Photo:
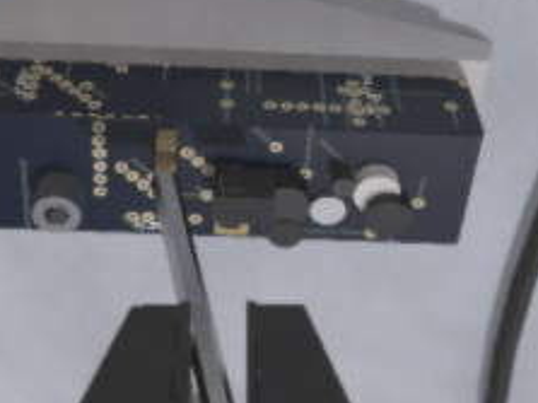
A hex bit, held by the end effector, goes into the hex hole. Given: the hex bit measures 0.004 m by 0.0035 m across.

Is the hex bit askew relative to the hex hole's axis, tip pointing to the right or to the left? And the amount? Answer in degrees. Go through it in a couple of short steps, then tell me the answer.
Tip at (163, 177)
30 mm back along its center line: (207, 362)
If it were straight, that would be at (150, 339)
The difference has a component of 62.2 px to the right
At about 8.23 px/mm, that's 62.2 / 8.23 = 7.6 mm
Its tail end leans asin(7.6 / 30) = 15° that way, so its tip points to the left
=> left, 15°
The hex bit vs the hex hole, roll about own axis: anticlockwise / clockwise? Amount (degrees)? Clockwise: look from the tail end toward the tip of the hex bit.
Unclear from this view: somewhere between 7° clockwise and 21° anticlockwise. A closer look or another angle would help.
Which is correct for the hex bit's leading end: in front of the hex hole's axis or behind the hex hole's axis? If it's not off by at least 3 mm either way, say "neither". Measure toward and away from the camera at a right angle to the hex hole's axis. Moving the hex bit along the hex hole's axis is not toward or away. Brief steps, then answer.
Tip at (163, 177), hex hole at (56, 215)
Gap along the axis ≈ 2.1 mm
Pushed straight in, it lands at (164, 168)
Its miss has a component of 60.9 px toward the viewer
Scale that way ≈ 5.19 px/mm
Offset = 60.9 / 5.19 = 11.7 mm
=> in front
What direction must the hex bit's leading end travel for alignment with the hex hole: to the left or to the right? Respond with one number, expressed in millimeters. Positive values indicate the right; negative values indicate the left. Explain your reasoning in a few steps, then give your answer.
Tip at (163, 177), hex hole at (56, 215)
Gap along the axis ≈ 2.1 mm
Pushed straight in, it lands at (164, 168)
Its miss has a component of 100.3 px to the right
Scale that way ≈ 6.87 px/mm
Offset = 100.3 / 6.87 = 14.6 mm
=> -14.6
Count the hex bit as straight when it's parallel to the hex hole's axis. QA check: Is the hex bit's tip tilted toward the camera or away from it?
The tip is tilted 9° toward the camera.
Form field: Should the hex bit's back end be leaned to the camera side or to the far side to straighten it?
The back end should be leaned 9° to the camera side.
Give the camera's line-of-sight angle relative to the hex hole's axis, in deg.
43°
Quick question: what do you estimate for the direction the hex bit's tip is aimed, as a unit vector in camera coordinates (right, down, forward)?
[-0.23, -0.69, 0.68]
